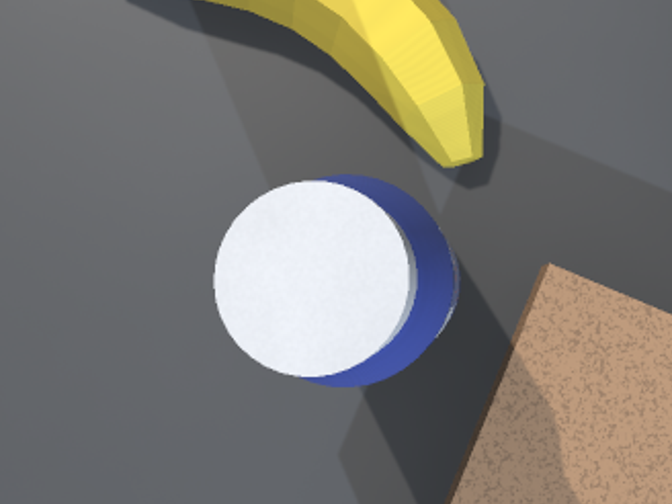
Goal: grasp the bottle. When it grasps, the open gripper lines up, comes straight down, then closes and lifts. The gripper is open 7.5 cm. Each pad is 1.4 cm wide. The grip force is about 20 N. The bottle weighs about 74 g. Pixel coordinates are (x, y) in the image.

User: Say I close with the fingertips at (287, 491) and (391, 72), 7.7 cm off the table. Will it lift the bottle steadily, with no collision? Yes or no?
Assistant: Yes
